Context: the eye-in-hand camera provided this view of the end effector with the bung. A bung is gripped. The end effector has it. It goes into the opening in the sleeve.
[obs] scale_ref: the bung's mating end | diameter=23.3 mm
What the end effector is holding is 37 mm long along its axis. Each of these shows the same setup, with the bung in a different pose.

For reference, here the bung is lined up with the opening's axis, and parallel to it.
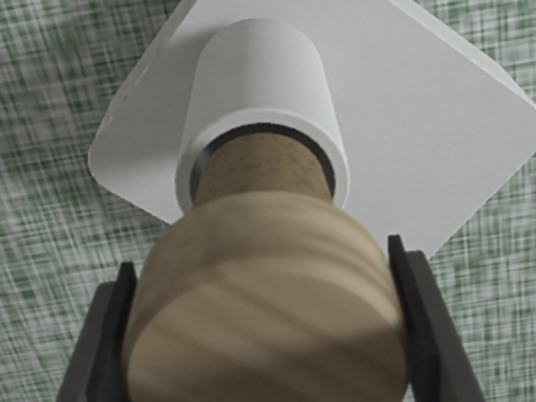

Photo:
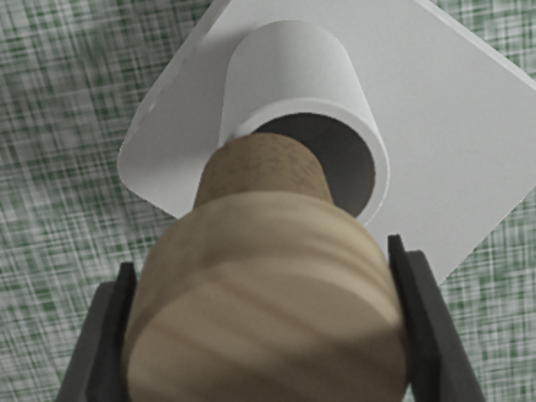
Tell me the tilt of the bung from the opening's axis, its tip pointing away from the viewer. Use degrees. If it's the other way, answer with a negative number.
-3

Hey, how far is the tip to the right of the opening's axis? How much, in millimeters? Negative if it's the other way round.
-7
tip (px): (262, 187)
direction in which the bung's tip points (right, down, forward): [-0.03, -0.38, 0.92]
